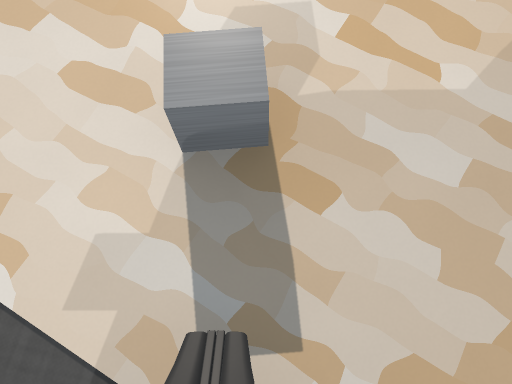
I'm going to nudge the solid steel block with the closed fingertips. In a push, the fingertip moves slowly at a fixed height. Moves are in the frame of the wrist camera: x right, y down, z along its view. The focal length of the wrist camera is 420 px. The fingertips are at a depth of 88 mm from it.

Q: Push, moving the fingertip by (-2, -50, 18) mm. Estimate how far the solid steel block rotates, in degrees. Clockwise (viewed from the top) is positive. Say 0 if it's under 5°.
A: 0

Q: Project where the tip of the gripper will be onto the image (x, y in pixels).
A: (217, 118)

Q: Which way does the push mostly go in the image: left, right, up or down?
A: up

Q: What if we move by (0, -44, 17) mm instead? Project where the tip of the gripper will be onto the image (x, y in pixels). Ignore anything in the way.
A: (225, 141)

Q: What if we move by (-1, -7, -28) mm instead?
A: (194, 366)

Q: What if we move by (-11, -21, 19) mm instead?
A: (180, 231)
